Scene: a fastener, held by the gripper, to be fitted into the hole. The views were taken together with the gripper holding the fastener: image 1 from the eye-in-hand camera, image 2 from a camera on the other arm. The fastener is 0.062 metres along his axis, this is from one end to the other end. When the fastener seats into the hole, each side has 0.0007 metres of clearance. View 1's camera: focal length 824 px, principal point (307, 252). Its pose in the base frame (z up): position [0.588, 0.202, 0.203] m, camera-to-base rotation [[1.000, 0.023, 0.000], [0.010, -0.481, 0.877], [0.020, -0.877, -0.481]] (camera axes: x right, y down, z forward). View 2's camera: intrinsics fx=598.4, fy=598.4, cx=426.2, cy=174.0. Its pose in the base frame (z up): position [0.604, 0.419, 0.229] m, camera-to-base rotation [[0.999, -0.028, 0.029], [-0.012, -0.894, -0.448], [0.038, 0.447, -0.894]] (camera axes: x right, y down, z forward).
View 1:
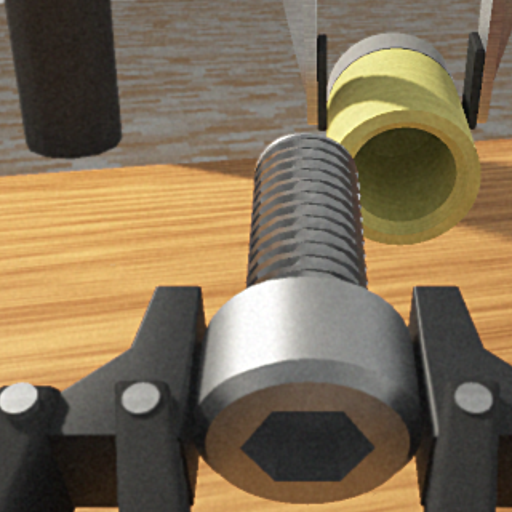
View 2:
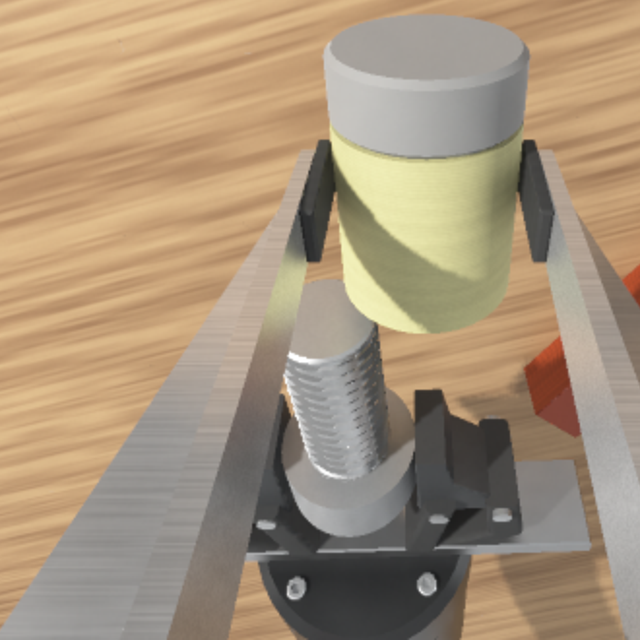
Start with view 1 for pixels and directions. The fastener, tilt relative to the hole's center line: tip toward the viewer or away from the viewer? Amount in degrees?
7.4 degrees toward
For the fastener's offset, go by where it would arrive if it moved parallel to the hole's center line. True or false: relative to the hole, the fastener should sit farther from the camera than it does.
True
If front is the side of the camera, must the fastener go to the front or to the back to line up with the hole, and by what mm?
To the back, 6 mm.
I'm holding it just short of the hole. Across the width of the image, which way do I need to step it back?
To the right.
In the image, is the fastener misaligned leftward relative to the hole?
Yes
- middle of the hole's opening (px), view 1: (403, 181)
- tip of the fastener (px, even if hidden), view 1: (305, 174)
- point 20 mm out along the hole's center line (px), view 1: (412, 235)
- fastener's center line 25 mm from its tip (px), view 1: (306, 262)
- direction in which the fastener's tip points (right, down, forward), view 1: [0.00, -0.66, 0.75]
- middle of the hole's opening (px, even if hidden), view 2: (426, 272)
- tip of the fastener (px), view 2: (323, 316)
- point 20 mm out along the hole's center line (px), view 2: (426, 347)
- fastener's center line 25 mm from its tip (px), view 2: (339, 390)
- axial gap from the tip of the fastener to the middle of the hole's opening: 6 mm
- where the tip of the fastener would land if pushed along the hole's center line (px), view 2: (320, 291)
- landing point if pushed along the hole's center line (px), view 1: (306, 159)
